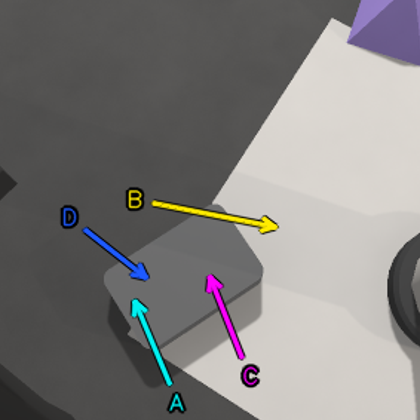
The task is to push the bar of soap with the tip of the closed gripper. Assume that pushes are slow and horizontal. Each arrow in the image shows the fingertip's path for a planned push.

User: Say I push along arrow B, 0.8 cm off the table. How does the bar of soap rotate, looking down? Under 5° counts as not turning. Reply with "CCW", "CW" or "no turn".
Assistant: CW
